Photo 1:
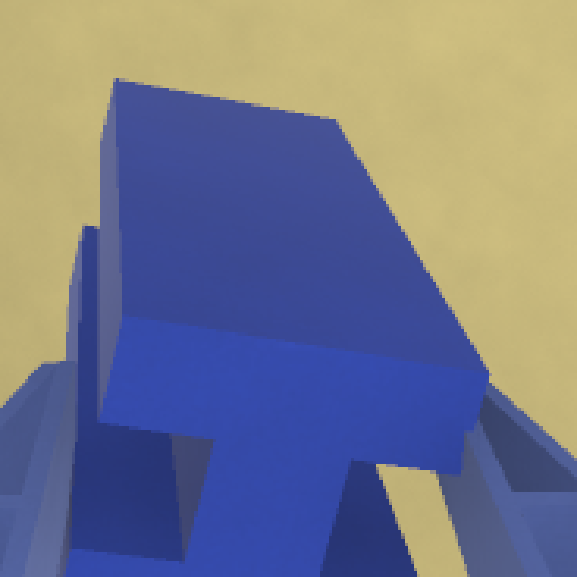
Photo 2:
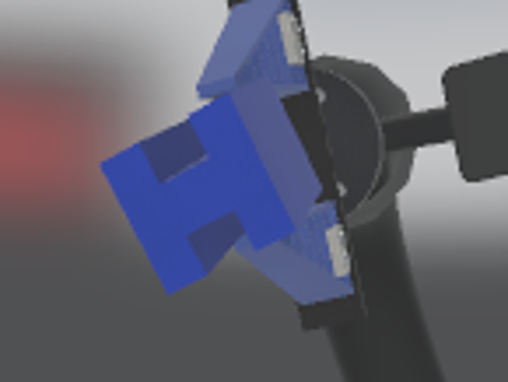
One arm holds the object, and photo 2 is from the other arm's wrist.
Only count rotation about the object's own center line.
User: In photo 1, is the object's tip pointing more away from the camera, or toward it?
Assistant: away
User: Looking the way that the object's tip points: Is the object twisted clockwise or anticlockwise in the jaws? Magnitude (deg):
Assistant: clockwise, 13 degrees
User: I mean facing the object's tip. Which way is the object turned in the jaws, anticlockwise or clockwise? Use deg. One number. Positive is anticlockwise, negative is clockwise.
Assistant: 13
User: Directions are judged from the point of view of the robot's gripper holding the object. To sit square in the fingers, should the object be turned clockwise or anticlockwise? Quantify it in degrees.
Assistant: anticlockwise, 13 degrees
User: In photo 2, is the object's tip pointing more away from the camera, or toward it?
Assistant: toward
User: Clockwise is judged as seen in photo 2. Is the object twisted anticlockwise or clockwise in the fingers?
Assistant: anticlockwise
